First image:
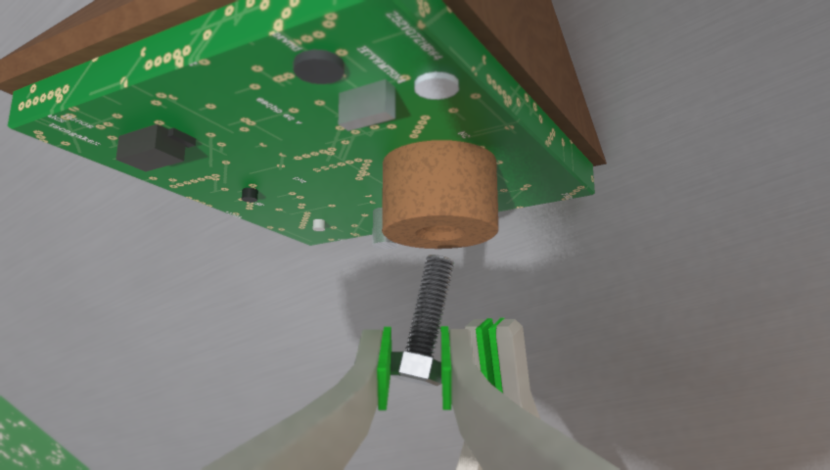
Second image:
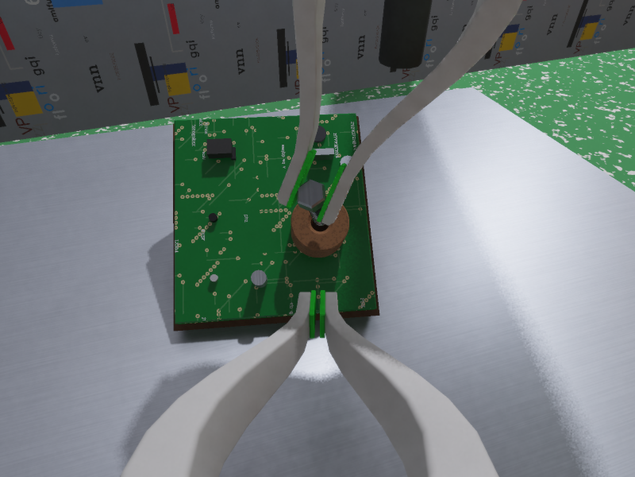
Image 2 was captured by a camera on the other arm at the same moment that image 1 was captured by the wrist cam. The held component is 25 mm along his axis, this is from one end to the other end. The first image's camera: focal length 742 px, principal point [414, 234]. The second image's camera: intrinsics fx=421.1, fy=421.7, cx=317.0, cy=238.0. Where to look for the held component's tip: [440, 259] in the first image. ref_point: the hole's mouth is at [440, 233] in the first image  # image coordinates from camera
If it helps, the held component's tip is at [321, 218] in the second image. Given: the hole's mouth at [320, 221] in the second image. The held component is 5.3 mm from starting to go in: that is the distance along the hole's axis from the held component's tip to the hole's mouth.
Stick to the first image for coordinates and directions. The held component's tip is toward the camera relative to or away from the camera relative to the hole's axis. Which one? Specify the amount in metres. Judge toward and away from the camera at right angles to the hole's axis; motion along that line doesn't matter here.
Away, 0.0003 m

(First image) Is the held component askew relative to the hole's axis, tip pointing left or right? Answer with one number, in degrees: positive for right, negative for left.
13

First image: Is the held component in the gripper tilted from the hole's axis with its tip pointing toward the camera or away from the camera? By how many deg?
0°

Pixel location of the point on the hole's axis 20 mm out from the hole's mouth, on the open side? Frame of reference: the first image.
[441, 331]

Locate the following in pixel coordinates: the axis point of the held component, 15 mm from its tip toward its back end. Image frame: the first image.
[424, 331]

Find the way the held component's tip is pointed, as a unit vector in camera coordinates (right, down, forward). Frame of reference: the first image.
[0.22, -0.94, 0.27]

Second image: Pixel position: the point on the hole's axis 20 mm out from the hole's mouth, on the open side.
[324, 207]

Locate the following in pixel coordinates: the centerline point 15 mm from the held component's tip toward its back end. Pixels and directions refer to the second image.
[315, 204]

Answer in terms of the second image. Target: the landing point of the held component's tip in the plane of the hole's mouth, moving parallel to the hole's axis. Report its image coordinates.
[320, 222]

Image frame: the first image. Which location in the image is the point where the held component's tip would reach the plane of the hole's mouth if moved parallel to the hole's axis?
[440, 233]
